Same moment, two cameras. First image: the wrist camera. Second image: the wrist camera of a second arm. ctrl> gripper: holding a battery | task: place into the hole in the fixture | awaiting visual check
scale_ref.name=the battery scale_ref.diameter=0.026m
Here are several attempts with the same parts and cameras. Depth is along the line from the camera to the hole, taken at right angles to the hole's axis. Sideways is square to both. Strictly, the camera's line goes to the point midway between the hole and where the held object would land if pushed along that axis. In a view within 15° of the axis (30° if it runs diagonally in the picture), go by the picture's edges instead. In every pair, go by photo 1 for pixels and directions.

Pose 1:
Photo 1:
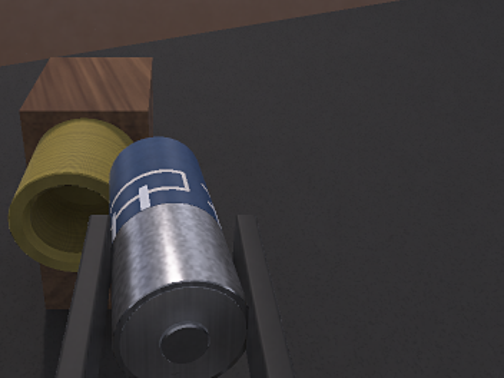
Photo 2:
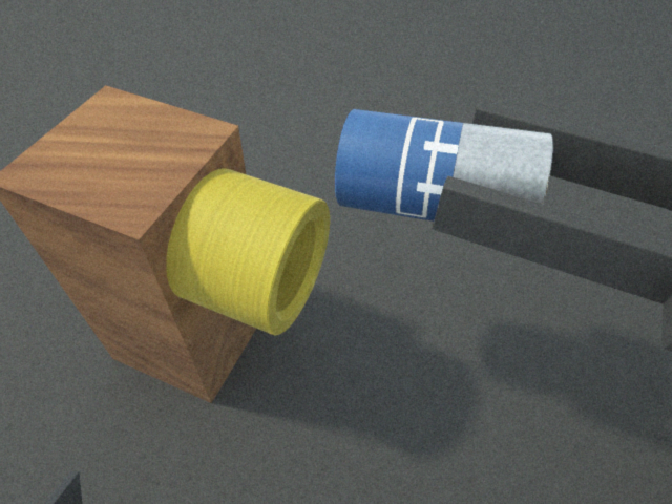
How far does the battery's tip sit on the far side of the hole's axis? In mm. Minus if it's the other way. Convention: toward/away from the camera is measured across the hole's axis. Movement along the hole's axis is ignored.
-23.7
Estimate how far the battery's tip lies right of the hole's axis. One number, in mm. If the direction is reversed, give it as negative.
21.9
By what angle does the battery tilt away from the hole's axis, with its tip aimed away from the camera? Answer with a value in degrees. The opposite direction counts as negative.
5.4
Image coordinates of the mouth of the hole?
(71, 225)
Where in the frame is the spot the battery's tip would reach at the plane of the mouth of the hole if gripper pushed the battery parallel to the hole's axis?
(155, 172)

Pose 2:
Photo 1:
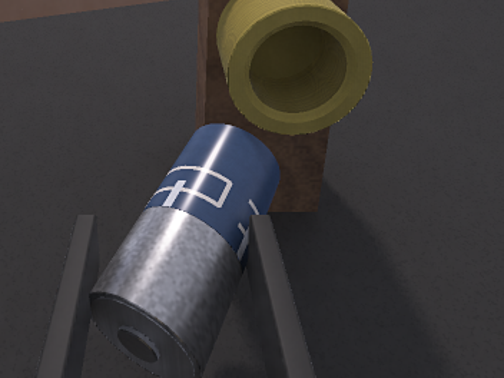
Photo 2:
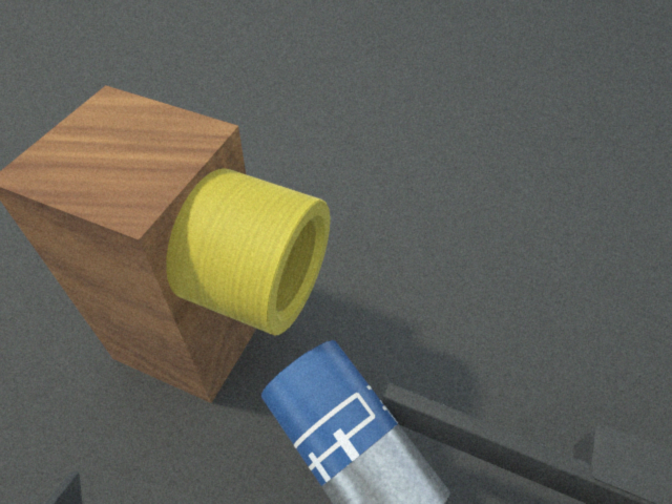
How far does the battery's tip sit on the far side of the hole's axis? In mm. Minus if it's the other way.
14.8
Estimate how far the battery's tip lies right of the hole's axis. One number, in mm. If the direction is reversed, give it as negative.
-24.8
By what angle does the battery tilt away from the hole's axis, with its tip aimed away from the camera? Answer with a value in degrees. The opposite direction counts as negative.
-0.3
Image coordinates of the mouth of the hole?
(299, 74)
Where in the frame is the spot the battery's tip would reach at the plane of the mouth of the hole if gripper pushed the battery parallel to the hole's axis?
(230, 146)

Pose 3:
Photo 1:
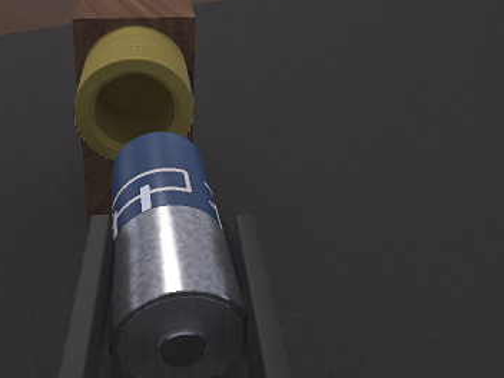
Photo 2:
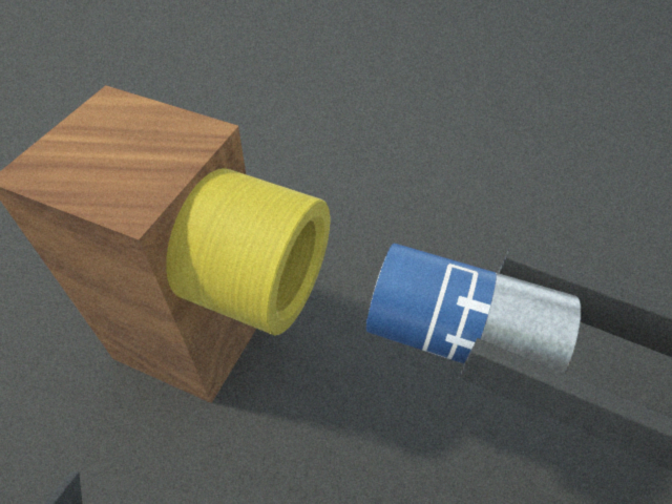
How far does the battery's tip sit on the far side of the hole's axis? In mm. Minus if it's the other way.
6.0
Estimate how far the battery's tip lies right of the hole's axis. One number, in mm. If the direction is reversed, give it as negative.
7.0
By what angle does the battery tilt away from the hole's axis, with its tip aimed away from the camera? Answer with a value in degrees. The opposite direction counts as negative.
0.1
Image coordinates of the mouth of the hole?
(134, 114)
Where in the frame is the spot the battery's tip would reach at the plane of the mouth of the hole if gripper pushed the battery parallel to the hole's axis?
(156, 129)

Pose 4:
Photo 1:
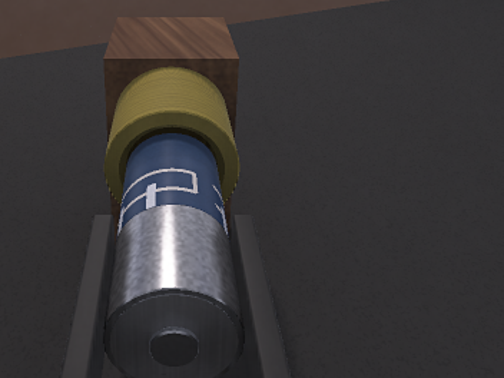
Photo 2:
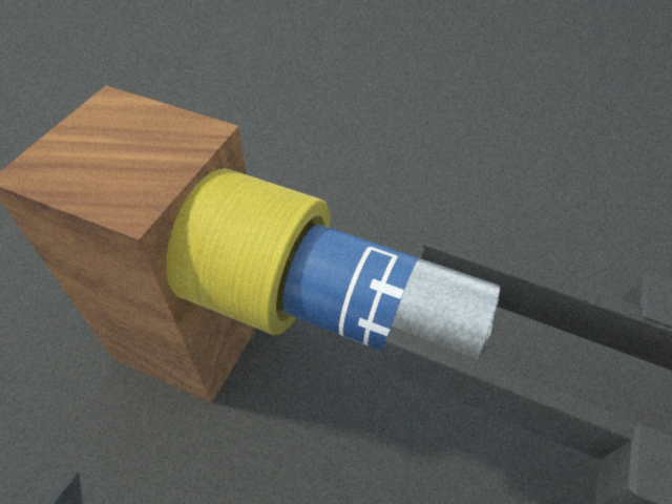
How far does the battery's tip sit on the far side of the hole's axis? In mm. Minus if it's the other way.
0.0
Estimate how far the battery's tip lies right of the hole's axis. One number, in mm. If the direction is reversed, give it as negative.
0.0
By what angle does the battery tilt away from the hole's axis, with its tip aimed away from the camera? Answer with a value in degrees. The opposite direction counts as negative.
0.0
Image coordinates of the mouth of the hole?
(171, 171)
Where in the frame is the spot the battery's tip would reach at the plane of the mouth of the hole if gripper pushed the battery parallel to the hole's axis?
(171, 171)

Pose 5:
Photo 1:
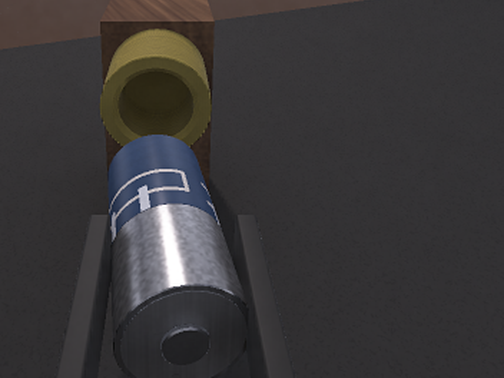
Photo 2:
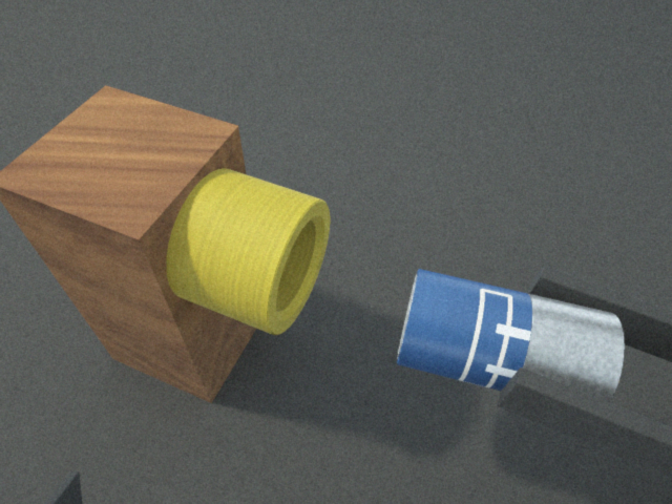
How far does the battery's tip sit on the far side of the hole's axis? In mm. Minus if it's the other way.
4.5
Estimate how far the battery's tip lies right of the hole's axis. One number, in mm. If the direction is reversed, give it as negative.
0.4
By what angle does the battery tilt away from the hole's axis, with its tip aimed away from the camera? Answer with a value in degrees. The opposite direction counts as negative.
0.0
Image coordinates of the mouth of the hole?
(155, 108)
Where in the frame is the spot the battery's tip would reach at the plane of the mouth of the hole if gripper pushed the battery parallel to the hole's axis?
(156, 120)

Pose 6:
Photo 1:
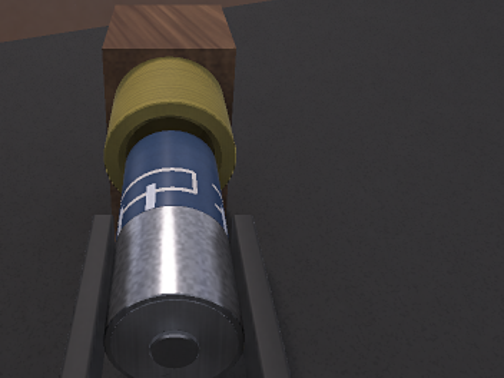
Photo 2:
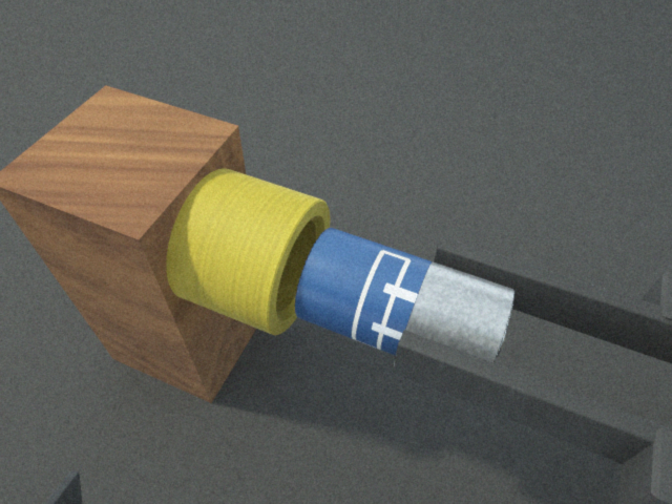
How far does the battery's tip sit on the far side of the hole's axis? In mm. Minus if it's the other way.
0.0
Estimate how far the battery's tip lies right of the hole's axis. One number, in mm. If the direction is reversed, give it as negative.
0.2
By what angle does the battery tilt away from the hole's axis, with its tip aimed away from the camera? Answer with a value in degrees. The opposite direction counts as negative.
0.2
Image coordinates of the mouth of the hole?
(170, 159)
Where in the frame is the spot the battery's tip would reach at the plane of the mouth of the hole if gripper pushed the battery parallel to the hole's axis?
(170, 159)
